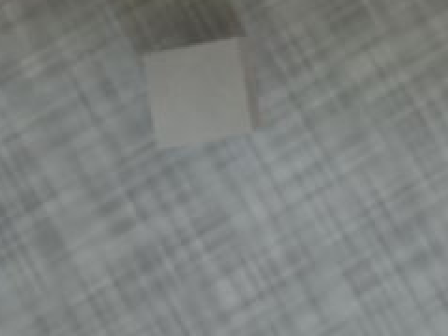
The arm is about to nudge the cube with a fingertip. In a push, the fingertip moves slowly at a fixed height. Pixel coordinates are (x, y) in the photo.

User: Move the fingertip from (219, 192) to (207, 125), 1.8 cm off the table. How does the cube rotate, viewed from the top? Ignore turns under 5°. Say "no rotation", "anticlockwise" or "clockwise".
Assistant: no rotation
